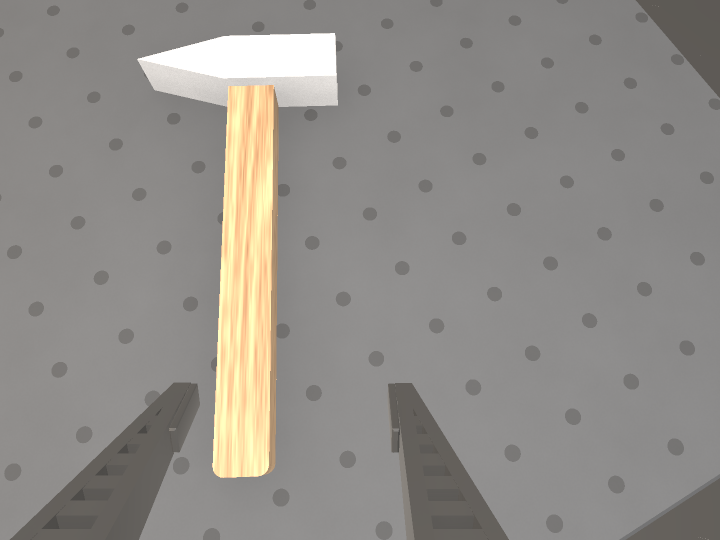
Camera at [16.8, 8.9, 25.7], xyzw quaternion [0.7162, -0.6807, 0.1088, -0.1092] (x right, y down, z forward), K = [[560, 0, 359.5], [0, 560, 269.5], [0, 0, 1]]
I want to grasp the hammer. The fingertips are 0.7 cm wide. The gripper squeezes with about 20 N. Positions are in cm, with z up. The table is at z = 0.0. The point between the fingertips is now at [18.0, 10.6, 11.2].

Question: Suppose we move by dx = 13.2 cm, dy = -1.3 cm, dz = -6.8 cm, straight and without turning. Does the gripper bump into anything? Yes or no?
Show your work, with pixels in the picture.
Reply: Path of the gripper's tip: [293, 393] to [364, 105]
Height above the table: 11.2 cm to 4.3 cm
Nothing is in the way.
Answer: No
